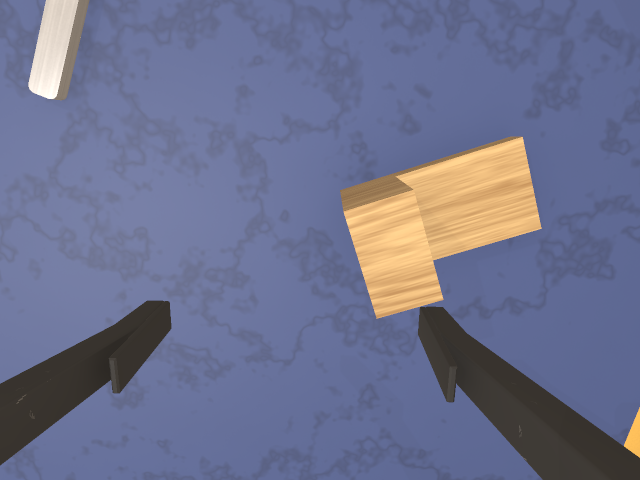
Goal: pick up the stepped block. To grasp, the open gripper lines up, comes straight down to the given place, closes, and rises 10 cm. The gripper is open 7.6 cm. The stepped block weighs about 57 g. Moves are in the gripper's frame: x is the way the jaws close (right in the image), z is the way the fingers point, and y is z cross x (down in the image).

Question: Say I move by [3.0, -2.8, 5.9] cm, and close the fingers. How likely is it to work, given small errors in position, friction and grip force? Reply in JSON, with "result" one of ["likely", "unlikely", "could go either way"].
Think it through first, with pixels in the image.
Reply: Open fingertips: [287, 197] and [468, 201]
Their height above the table: 2.8 cm
Way in: clear.
The fingers overlap it by 2.9 cm from their tips.
Width at the pads: 2.8 cm
Once gripped, the pads press on it about 10° from head-on.
Weight: about 57 g
Center of mass: [412, 225], 2.3 cm horizontally from the middle of where it's gripped
The pads can hold that.
Answer: {"result": "likely"}

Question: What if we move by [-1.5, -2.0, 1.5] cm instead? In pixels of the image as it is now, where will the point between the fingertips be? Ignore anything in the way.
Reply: [252, 242]

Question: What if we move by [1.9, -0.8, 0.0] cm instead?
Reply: [357, 295]

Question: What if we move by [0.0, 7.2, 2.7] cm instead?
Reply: [299, 453]

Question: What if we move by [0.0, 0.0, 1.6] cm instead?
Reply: [297, 298]

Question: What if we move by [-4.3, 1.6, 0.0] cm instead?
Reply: [157, 359]

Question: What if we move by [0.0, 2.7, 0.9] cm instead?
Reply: [296, 380]

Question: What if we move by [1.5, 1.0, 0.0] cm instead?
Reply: [343, 348]
